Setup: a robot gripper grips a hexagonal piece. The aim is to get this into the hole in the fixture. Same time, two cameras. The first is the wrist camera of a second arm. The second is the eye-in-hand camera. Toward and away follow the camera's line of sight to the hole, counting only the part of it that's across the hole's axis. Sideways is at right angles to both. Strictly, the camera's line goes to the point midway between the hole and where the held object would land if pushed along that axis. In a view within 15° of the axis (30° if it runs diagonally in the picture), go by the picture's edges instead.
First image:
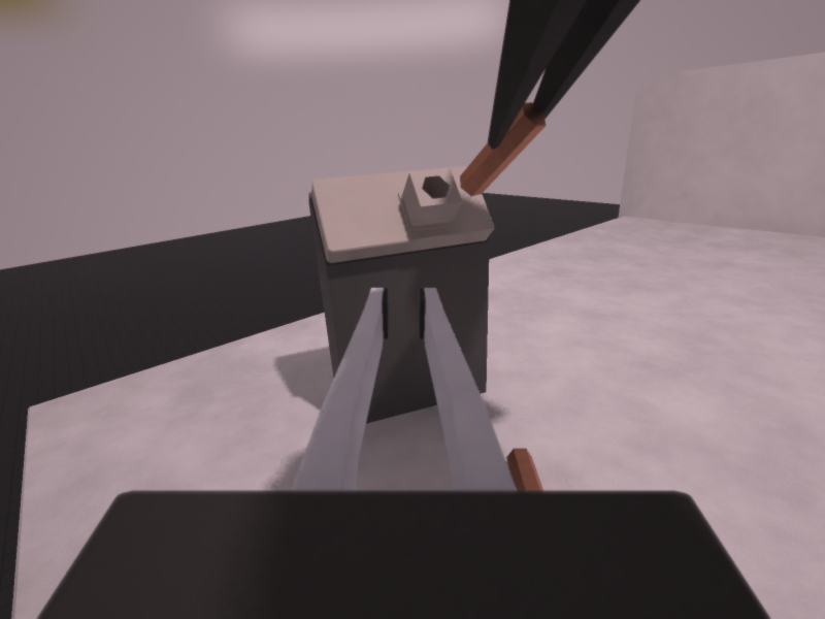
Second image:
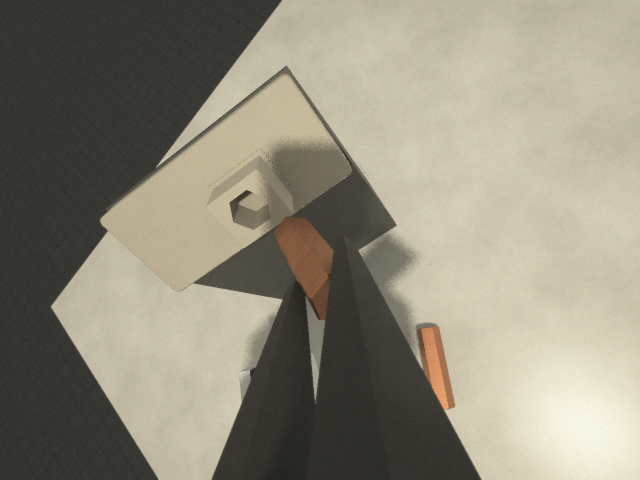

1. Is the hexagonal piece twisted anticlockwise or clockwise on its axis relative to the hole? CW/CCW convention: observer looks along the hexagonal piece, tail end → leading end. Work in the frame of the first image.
anticlockwise

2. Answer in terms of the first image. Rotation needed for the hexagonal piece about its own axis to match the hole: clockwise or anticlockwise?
clockwise

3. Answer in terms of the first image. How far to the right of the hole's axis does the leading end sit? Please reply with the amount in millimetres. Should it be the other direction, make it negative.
17.8

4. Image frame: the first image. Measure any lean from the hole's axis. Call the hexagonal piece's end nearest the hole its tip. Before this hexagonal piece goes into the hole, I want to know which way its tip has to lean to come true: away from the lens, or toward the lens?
Away from the lens

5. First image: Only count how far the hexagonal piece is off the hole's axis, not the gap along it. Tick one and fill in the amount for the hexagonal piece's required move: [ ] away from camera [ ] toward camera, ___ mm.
Away from camera, 2.4 mm

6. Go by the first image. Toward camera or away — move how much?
2.4 mm away from the camera.
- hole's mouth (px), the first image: [436, 187]
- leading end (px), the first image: [470, 185]
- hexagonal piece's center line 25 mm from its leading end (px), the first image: [496, 156]
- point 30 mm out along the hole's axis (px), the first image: [450, 152]
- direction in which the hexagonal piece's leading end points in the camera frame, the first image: [-0.41, 0.37, 0.83]
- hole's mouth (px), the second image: [250, 210]
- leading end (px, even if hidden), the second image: [292, 233]
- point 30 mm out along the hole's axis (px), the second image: [244, 242]
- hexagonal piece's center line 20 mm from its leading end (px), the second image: [305, 252]
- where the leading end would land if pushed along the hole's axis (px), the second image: [291, 217]
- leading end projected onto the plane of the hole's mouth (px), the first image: [460, 202]

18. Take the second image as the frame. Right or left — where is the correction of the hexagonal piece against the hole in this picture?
Left

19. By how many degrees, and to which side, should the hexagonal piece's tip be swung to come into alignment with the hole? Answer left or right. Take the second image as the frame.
11 degrees, right

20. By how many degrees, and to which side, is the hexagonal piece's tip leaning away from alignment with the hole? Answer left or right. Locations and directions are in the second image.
11 degrees, left
